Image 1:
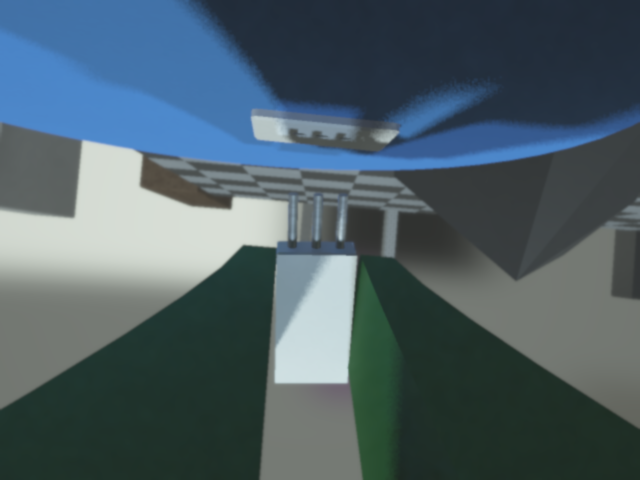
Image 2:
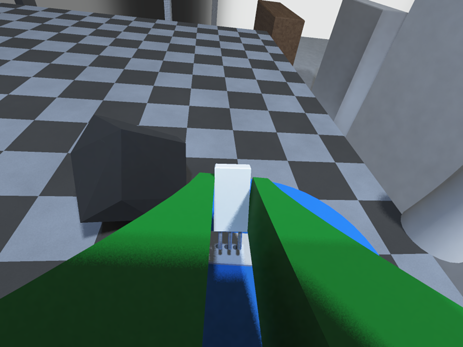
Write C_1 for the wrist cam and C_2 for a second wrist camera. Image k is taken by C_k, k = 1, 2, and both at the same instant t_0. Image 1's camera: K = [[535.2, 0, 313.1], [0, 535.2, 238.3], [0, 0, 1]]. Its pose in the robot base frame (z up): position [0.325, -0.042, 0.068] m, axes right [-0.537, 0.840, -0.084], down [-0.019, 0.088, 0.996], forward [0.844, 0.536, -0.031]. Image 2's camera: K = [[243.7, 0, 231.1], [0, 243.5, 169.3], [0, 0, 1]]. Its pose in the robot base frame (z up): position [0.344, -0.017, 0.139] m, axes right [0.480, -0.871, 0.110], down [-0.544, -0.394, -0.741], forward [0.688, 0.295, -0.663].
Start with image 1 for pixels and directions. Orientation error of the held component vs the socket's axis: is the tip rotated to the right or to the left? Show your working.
Tip at (318, 194)
30 mm back along its center line: (310, 369)
If it were straight, that would be at (300, 409)
The difference has a component of 8.0 px to the right
At about 6.64 px/mm, that's 8.0 / 6.64 = 1.2 mm
Its tail end leans asin(1.2 / 30) = 2° that way, so its tip points to the left
Answer: Left

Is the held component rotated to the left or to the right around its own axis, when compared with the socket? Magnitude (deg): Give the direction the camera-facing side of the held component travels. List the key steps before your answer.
Across its tip, its midline runs from (288, 193) to (347, 195)
Matched to the socket, that would run from (288, 193) to (347, 195)
So it's rolled about 0°
Answer: 0°

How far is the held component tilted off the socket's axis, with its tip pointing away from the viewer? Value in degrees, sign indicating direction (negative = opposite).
-25

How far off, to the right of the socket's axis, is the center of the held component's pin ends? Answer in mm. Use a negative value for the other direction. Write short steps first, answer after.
Tip at (318, 194), socket at (321, 136)
Gap along the axis ≈ 9.6 mm
Pushed straight in, it lands at (324, 126)
Its miss has a component of 1.3 px to the right
Scale that way ≈ 6.81 px/mm
Offset = 1.3 / 6.81 = 0.2 mm
Answer: 0.2

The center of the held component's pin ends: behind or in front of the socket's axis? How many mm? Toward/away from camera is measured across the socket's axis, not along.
6.5 mm in front

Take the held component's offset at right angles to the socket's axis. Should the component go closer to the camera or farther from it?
Farther
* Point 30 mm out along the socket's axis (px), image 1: (305, 333)
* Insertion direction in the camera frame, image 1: [0.08, -1.00, 0.03]
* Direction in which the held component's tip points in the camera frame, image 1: [0.04, -0.92, -0.40]
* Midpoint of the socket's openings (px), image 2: (226, 246)
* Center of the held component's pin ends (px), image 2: (229, 248)
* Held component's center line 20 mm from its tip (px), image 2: (231, 197)
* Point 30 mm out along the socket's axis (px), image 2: (235, 197)
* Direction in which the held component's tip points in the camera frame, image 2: [-0.03, 0.96, 0.29]
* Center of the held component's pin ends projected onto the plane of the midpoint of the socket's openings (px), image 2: (227, 261)

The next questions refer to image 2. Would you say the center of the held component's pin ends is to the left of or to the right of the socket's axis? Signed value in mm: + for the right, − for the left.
1.2

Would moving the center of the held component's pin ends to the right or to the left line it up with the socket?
Left
